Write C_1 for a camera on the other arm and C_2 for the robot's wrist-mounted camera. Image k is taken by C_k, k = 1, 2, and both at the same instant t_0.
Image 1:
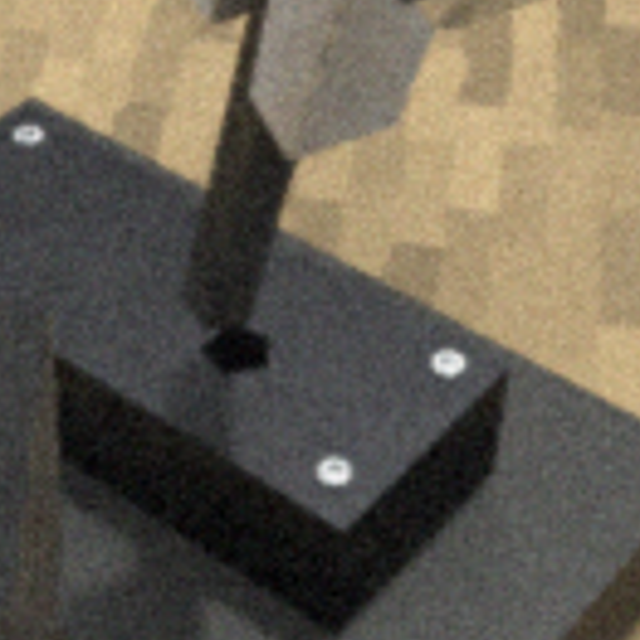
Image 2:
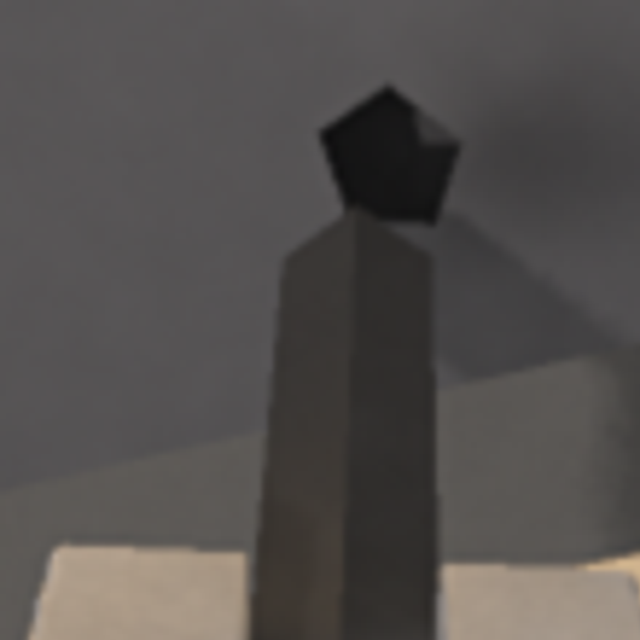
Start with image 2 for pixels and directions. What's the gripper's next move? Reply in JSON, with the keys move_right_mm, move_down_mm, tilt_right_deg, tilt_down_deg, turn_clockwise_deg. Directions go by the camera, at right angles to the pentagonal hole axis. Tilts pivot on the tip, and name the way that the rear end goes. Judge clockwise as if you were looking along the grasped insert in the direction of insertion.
{"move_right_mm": -1.3, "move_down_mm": -3.6, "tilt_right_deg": -17, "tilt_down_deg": -1, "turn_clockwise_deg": 0}
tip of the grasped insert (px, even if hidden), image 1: (218, 304)
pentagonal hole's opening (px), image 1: (237, 350)
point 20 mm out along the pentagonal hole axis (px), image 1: (240, 226)
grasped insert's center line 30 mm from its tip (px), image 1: (258, 153)
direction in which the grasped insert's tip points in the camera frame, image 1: [-0.13, 0.56, 0.82]
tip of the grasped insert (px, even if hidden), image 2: (357, 277)
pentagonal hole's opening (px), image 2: (390, 160)
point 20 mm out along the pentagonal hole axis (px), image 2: (283, 269)
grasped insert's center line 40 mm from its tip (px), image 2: (347, 583)
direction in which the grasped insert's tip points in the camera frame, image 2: [0.01, -0.46, 0.89]
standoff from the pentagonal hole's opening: 10.5 mm
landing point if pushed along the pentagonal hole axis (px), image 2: (410, 220)
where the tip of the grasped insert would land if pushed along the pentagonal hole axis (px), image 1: (218, 367)
